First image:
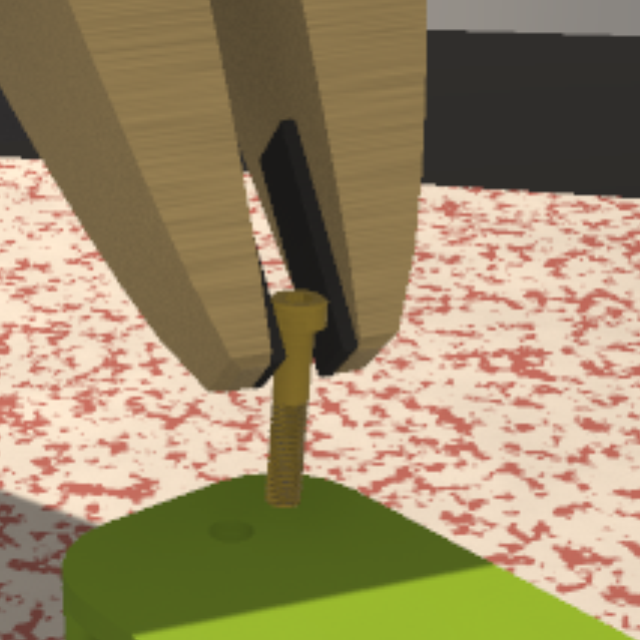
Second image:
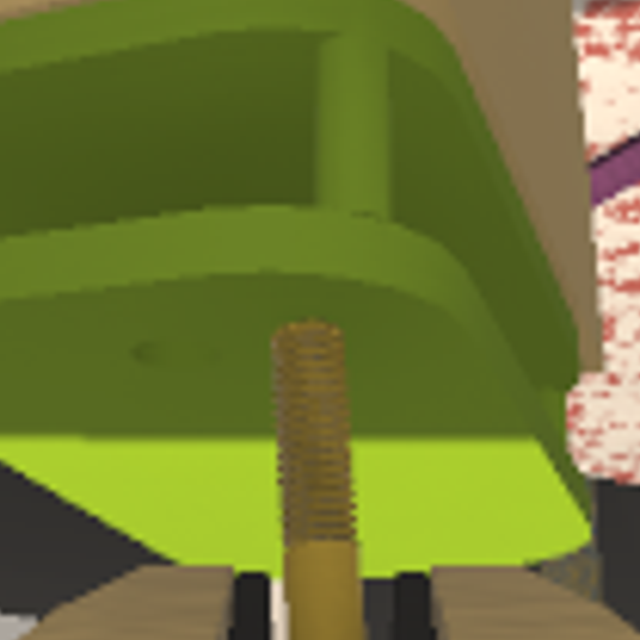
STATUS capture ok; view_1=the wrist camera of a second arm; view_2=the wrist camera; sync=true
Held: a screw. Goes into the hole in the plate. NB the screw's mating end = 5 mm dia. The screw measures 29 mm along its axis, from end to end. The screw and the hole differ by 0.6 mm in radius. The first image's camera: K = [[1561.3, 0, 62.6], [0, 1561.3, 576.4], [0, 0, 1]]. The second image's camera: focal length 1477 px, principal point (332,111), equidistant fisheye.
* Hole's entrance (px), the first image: (231,530)
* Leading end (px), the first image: (282,500)
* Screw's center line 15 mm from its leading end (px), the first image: (290,397)
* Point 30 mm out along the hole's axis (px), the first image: (232,317)
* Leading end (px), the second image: (307,334)
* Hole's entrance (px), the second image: (175,355)
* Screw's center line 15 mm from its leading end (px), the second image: (320,552)
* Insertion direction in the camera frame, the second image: [0.00, -0.86, 0.51]
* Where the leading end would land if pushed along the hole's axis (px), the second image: (307,330)
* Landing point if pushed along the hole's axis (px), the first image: (282,502)
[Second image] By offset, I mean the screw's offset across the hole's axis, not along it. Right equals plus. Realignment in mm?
-9.0 mm
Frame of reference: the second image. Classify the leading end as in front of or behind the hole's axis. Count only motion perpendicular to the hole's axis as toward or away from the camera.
In front
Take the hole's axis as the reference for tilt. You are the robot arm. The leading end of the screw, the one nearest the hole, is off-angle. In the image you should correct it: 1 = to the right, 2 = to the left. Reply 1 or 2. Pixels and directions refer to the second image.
1
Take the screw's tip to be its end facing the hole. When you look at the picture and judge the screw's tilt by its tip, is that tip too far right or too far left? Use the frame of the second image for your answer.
The tip is too far left.
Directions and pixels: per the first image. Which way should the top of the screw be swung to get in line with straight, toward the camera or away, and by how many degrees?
Toward the camera, 3°
